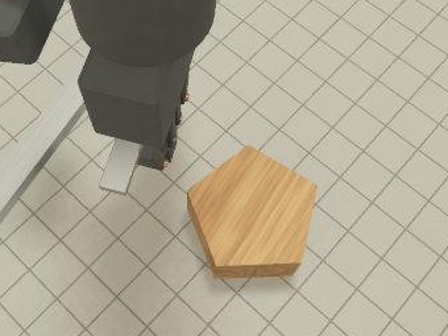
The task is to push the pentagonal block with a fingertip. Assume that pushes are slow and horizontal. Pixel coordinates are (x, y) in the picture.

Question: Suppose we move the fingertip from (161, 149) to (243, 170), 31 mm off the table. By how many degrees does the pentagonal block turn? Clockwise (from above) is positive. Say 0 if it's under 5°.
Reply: 21

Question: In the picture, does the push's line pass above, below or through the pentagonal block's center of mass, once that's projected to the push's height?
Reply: Above it

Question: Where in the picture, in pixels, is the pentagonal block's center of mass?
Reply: (251, 217)

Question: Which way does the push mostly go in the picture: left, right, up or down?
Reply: right
